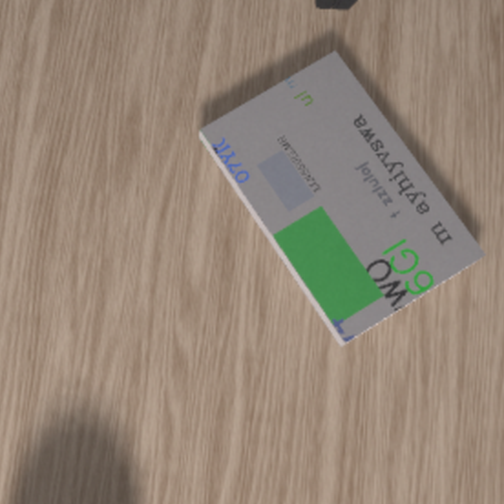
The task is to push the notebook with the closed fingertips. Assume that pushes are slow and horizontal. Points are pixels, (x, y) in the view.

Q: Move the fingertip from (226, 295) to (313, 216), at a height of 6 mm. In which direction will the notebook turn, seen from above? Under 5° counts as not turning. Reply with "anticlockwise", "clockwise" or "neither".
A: neither
